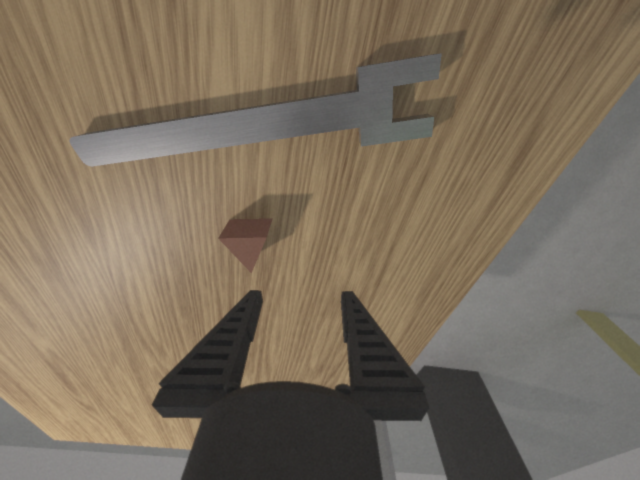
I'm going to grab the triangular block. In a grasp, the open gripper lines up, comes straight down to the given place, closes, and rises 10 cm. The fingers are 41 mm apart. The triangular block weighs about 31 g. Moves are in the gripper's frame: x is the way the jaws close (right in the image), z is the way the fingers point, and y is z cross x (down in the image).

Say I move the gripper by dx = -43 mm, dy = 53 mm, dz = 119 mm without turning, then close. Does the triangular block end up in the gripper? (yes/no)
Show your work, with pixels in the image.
Open fingertips: (250, 242) and (289, 243)
Their height above the table: 13 mm
Way in: a finger hits the triangular block at (244, 252).
Answer: no

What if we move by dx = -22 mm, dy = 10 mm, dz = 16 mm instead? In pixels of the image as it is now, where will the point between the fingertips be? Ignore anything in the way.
(266, 286)

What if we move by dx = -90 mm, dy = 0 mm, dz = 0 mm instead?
(129, 294)

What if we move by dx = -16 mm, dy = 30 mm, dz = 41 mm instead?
(285, 281)

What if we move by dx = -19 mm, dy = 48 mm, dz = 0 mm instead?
(274, 347)
